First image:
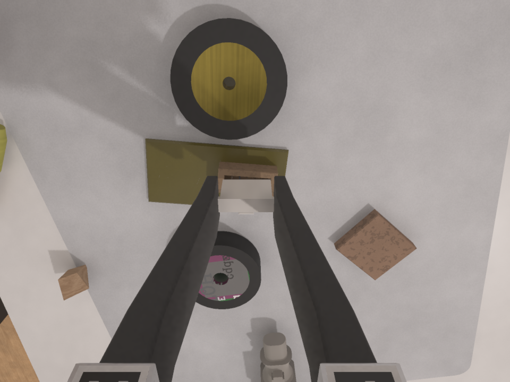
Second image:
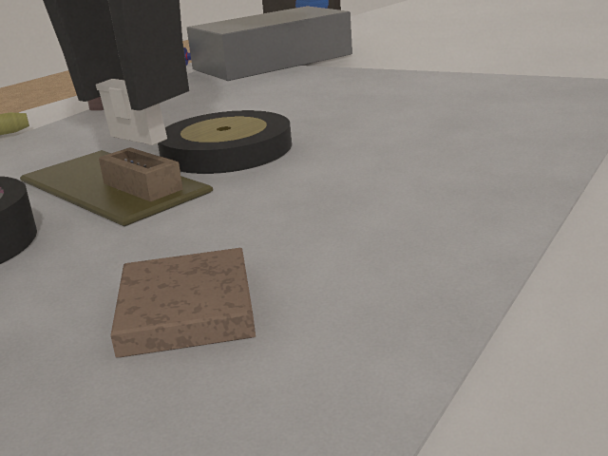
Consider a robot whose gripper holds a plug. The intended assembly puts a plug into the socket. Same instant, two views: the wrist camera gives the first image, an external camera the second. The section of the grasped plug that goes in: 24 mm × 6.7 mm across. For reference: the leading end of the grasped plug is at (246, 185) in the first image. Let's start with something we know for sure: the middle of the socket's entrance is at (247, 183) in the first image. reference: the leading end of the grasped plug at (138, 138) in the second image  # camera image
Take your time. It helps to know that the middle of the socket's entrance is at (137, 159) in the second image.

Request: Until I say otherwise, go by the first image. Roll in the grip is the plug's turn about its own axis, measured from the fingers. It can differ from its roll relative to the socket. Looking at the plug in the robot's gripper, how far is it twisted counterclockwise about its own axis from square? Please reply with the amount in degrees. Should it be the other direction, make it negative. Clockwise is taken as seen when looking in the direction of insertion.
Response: 0
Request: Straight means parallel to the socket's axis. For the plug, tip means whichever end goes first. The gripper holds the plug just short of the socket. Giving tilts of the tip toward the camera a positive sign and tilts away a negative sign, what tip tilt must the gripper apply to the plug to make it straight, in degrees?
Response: -4°
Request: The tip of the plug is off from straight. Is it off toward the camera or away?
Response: toward
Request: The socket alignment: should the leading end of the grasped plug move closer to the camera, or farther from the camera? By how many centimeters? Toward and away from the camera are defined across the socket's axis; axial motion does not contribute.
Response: 0.23 cm farther
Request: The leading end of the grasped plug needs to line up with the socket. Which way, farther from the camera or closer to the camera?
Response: farther
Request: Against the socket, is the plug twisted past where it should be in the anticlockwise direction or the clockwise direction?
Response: anticlockwise
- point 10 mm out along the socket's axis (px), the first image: (247, 191)
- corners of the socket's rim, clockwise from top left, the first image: (224, 175), (271, 178), (269, 191), (223, 187)
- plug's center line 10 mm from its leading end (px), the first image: (246, 195)
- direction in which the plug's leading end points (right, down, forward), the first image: [0.00, -0.51, 0.86]
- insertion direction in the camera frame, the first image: [-0.01, -0.45, 0.89]
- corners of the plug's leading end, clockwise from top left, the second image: (111, 136), (125, 130), (167, 139), (152, 145)
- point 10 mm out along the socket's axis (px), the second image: (132, 132)
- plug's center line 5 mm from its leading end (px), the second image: (135, 124)
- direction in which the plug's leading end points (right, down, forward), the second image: [0.13, 0.89, 0.45]
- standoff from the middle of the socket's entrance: 0.72 cm
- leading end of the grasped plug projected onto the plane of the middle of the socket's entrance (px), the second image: (142, 157)
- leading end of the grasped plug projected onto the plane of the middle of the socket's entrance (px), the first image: (246, 179)
